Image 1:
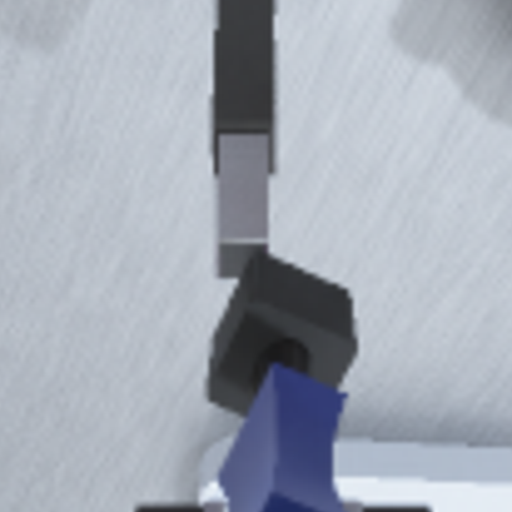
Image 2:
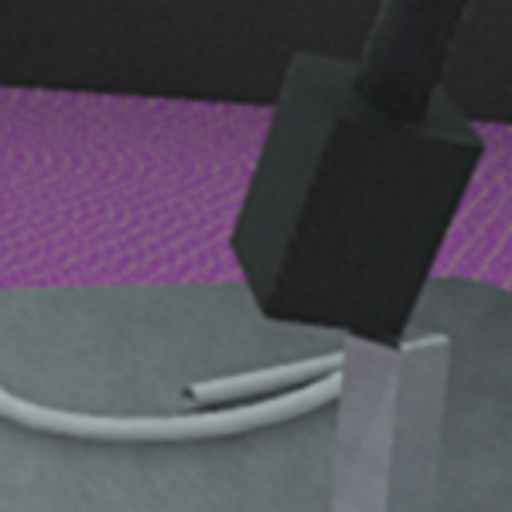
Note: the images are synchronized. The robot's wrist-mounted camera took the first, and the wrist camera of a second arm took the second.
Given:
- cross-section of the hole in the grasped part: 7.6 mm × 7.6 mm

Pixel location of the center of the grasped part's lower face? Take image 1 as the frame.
(281, 316)

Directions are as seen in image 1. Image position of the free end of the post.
(242, 261)

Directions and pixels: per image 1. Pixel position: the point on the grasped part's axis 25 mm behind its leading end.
(281, 385)

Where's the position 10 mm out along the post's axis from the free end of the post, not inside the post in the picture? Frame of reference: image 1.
(242, 309)

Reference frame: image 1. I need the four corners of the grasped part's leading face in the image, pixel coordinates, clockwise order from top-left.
(254, 247), (354, 291), (307, 383), (209, 340)

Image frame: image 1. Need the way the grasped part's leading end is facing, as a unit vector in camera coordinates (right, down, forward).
[0.00, -0.38, 0.93]

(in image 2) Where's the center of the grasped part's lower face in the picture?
(312, 289)

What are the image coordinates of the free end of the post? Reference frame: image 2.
(397, 332)

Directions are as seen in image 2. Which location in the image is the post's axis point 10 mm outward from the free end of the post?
(407, 231)

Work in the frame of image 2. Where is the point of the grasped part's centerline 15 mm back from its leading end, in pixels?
(366, 154)

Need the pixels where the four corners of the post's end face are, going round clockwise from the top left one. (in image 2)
(353, 329), (395, 321), (442, 334), (400, 343)

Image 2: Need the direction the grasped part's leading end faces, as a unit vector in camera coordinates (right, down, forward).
[-0.27, 0.80, 0.53]

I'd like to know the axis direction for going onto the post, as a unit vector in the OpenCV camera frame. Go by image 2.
[-0.04, 0.96, 0.29]

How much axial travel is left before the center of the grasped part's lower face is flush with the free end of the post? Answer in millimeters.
3.5 mm

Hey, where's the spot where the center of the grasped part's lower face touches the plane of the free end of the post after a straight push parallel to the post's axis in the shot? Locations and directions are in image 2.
(310, 323)

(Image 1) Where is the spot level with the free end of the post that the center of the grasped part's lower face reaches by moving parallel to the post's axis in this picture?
(281, 299)

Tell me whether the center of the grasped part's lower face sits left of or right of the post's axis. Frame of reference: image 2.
Left

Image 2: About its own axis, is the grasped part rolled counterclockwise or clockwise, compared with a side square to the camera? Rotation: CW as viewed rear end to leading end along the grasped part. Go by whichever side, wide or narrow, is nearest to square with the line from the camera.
Counterclockwise

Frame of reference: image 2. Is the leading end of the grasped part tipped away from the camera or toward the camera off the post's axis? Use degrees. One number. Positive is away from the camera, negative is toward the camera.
14

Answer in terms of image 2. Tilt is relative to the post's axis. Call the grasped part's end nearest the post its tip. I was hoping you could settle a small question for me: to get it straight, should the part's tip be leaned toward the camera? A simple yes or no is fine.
Yes

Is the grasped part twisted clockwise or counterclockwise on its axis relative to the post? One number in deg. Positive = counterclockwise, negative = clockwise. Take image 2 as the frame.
-25

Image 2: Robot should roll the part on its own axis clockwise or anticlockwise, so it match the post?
anticlockwise

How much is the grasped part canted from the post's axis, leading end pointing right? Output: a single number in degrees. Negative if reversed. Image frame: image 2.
-16

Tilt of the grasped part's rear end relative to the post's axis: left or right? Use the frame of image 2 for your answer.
Right
